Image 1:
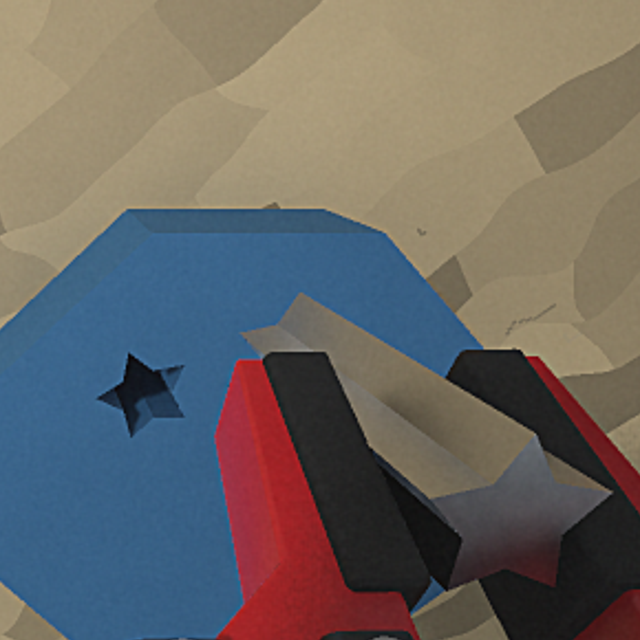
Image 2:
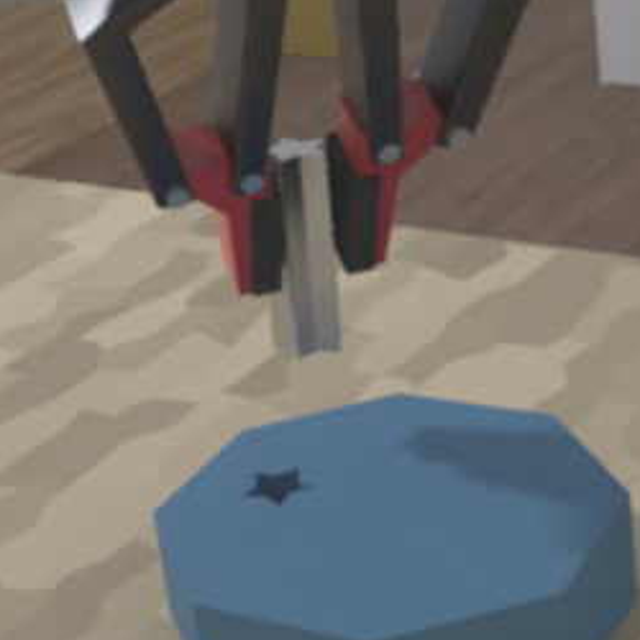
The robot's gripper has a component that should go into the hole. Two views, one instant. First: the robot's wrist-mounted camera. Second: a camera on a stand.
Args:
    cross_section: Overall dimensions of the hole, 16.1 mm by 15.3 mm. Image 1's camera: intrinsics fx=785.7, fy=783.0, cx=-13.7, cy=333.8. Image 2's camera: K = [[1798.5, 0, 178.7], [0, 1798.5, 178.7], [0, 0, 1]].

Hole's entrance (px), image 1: (144, 394)
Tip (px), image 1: (293, 349)
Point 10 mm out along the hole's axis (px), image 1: (157, 418)
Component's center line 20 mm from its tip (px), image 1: (366, 406)
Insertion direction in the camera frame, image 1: [0.00, -0.31, 0.95]
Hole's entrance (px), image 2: (277, 485)
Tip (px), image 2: (310, 343)
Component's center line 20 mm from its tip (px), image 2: (303, 258)
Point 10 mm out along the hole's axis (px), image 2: (271, 444)
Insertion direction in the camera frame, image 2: [0.15, 0.93, 0.33]
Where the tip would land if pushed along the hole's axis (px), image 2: (323, 436)
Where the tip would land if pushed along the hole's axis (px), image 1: (242, 303)

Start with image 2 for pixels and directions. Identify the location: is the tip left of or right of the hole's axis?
Right

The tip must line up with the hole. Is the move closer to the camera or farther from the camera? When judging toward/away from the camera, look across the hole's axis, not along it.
Closer

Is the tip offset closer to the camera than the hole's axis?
No

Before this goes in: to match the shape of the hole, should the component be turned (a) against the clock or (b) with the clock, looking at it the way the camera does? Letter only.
a

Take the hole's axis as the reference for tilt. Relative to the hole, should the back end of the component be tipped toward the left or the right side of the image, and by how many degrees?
Toward the left side, 2 degrees

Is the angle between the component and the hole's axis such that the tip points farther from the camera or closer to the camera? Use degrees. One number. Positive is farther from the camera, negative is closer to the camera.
-1
